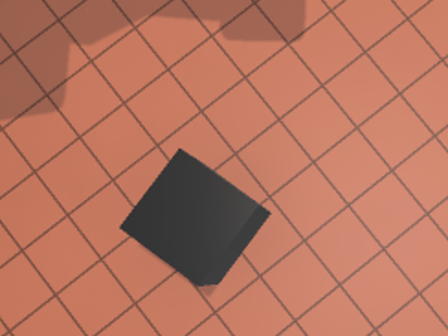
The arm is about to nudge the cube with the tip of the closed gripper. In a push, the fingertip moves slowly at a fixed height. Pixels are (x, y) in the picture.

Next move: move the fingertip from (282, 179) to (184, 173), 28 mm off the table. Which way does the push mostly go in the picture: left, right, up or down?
left

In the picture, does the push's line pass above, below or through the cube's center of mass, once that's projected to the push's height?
Above it

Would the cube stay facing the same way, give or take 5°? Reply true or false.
false
